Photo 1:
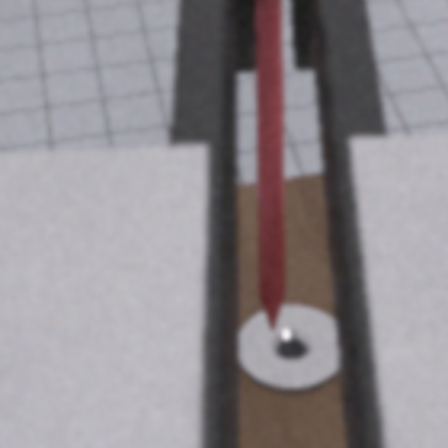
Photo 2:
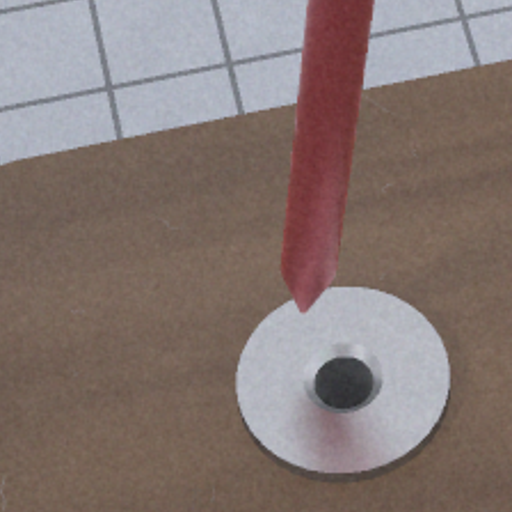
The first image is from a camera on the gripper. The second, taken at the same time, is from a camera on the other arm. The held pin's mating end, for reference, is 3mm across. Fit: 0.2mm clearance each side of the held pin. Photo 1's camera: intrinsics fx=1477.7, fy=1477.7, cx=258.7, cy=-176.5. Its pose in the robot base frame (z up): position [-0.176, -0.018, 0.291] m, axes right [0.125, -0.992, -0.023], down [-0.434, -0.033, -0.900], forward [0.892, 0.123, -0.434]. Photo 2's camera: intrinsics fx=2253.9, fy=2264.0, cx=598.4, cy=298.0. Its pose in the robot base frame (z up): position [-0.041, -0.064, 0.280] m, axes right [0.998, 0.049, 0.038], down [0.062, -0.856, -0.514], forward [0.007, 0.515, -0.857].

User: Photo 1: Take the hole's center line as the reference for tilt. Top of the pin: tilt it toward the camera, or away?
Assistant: Toward
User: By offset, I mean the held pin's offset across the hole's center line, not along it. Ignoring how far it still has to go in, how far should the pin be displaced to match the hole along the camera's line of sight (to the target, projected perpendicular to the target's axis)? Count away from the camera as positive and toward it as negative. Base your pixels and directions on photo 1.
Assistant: +2 mm
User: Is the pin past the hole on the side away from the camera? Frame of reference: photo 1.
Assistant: No
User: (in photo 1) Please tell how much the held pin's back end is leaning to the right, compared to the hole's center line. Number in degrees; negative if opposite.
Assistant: +1
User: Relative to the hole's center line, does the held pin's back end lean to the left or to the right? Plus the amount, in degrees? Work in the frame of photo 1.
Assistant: right, 1°
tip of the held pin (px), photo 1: [272, 330]
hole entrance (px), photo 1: [291, 345]
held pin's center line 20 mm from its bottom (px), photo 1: [270, 167]
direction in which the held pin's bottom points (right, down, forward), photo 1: [0.01, 0.95, 0.31]
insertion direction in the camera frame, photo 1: [0.02, 0.90, 0.43]
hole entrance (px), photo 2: [343, 377]
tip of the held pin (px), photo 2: [303, 310]
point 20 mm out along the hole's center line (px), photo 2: [318, 179]
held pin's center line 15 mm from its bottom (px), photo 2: [321, 158]
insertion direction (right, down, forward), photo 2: [-0.04, 0.51, 0.86]
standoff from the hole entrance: 4 mm
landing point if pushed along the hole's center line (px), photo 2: [308, 347]
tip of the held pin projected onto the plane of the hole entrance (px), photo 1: [273, 358]
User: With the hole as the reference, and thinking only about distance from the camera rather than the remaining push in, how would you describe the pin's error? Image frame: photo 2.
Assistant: Further from the camera than the target
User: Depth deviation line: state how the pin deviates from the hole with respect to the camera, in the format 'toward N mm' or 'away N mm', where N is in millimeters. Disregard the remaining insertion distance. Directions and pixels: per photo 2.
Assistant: away 2 mm
